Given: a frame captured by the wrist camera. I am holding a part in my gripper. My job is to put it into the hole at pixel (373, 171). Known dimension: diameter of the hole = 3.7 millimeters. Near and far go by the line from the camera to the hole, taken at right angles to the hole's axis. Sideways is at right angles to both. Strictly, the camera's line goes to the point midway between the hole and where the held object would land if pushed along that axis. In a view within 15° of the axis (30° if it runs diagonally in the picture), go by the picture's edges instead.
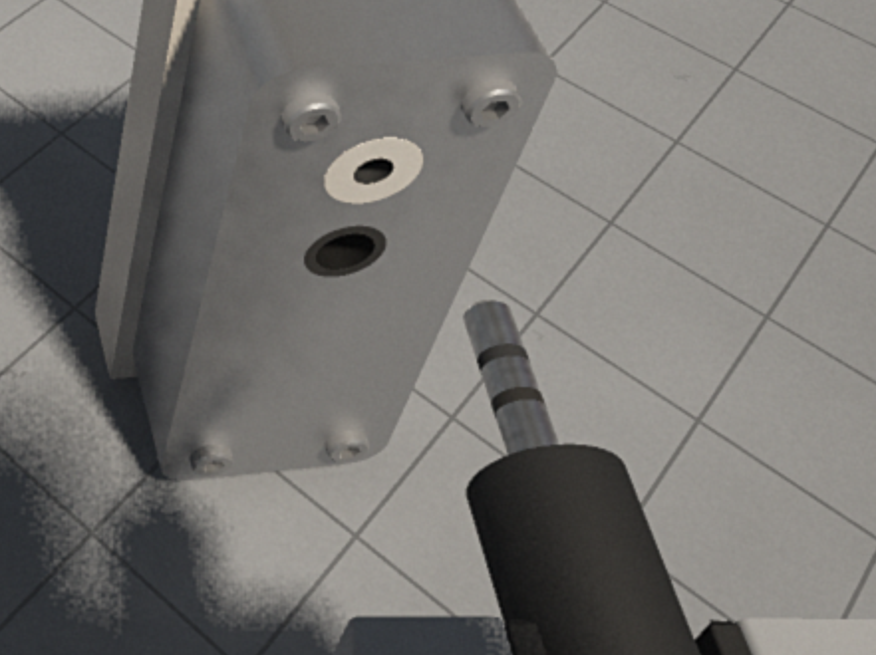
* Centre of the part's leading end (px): (484, 308)
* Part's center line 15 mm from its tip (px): (550, 497)
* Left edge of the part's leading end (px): (468, 313)
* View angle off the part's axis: 58.2°
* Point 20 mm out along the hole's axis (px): (460, 364)
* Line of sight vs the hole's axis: 55.2°
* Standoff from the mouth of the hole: 20 mm
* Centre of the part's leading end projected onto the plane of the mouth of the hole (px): (390, 111)
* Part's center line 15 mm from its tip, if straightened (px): (574, 496)
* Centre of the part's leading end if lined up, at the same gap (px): (460, 366)
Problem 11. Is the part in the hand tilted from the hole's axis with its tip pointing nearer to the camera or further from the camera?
Further
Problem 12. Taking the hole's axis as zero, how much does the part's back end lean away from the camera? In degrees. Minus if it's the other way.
-3.4
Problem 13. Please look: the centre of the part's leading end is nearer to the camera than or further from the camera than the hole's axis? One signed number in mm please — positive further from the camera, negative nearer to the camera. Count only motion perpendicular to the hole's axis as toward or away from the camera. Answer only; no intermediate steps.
-7
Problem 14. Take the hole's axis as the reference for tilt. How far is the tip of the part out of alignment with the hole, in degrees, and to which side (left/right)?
5.7 degrees, right
